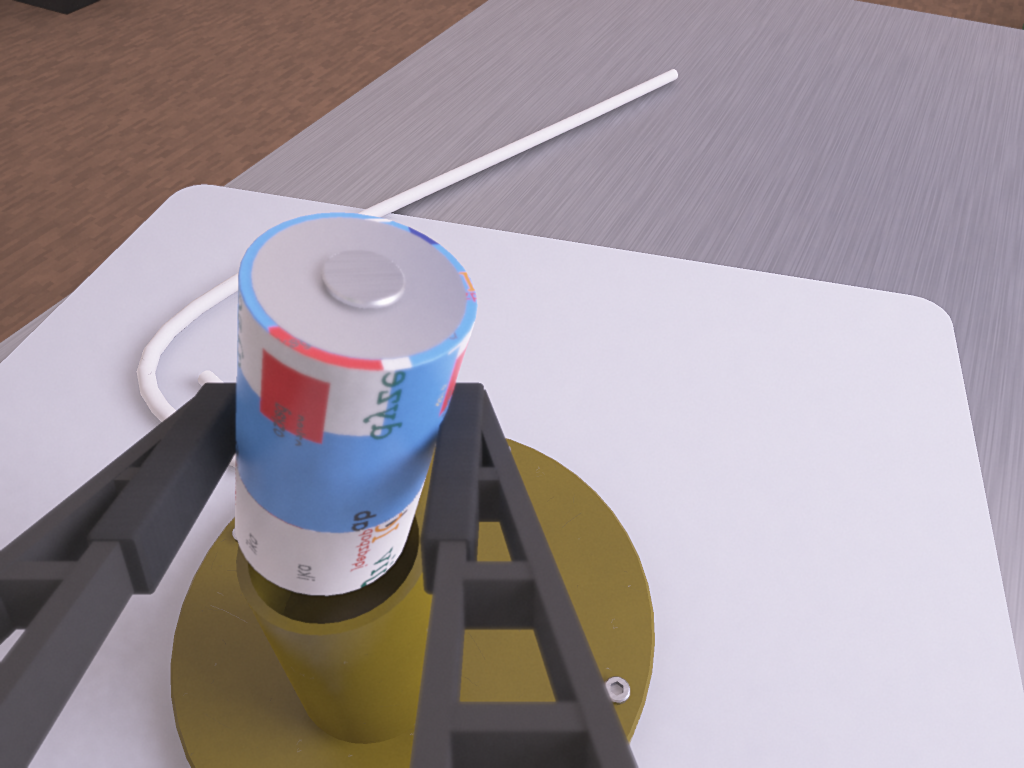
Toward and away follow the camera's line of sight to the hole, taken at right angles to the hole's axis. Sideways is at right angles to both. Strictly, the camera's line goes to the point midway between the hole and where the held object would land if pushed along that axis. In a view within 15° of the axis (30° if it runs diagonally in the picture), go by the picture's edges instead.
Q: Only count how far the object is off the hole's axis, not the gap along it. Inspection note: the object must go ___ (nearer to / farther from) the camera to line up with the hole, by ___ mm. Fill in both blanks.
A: Farther from, 0.7 mm

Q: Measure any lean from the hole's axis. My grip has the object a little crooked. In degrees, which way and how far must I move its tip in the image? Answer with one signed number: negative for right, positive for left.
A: -14°

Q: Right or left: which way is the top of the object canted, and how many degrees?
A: Right, 14 degrees
